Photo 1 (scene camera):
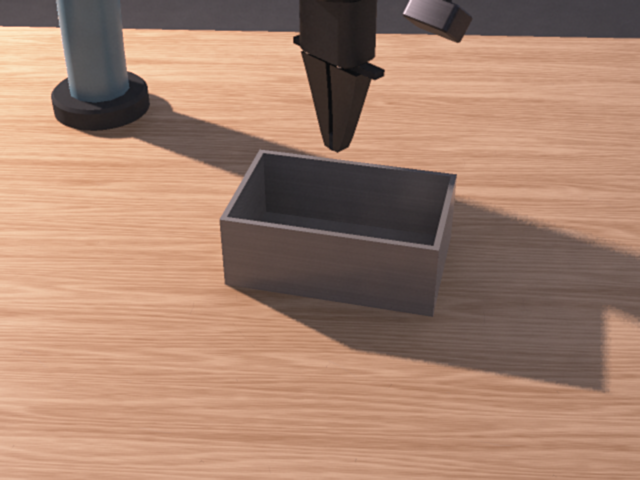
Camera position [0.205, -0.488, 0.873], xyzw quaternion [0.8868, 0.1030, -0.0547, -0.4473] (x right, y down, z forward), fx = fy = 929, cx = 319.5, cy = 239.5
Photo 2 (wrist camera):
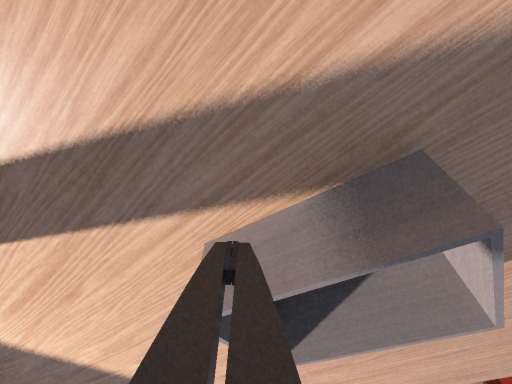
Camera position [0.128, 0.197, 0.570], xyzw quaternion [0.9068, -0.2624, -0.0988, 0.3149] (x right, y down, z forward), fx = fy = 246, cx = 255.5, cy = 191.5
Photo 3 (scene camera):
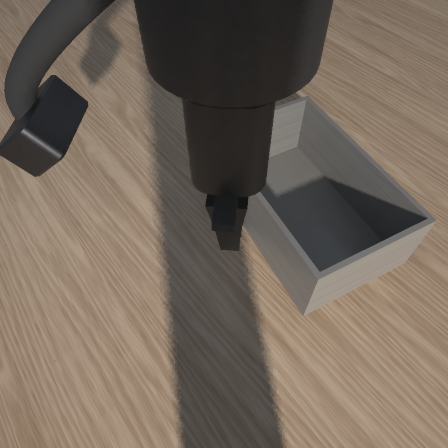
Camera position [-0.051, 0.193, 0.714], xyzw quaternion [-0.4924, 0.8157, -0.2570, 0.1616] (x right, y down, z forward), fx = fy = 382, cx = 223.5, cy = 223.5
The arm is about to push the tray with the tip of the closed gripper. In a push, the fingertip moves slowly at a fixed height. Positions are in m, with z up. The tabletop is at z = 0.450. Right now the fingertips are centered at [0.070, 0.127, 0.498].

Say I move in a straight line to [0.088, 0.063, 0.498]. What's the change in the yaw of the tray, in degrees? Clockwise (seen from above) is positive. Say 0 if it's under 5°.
0

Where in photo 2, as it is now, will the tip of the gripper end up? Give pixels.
[325, 300]
